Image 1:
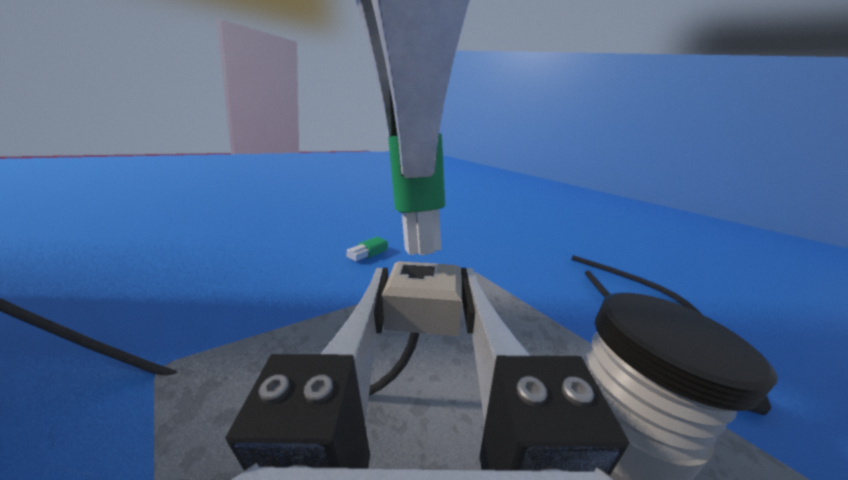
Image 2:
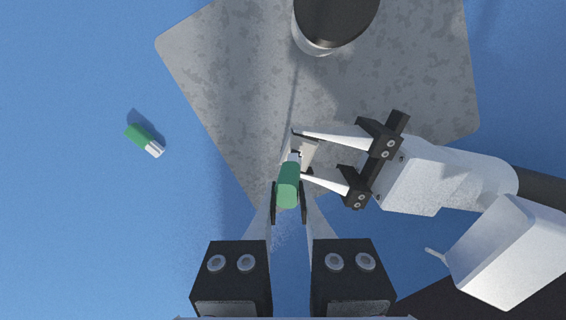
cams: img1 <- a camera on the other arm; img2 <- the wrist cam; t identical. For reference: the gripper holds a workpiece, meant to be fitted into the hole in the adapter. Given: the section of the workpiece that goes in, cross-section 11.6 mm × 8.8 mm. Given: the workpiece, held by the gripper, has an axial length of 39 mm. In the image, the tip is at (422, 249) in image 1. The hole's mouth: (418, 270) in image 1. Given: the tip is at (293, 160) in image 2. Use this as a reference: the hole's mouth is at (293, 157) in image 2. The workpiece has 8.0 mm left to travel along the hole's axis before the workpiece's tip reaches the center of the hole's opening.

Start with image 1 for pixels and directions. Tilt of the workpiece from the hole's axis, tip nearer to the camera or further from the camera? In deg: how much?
nearer, 8 deg
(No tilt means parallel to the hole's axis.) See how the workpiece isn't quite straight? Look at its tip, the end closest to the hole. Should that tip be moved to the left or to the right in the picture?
Left
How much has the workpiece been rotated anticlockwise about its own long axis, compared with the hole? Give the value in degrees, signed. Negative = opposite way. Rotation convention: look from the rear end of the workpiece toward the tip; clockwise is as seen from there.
23
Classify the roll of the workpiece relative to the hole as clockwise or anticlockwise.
anticlockwise
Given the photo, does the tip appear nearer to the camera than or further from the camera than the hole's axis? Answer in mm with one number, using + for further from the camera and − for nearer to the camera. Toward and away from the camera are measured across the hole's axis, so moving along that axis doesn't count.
0.7
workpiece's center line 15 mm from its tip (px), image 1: (419, 208)
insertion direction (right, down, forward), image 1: [0.00, 0.91, 0.41]
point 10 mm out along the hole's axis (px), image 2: (294, 163)
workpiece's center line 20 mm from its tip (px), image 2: (290, 176)
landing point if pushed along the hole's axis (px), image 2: (293, 154)
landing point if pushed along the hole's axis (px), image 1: (422, 269)
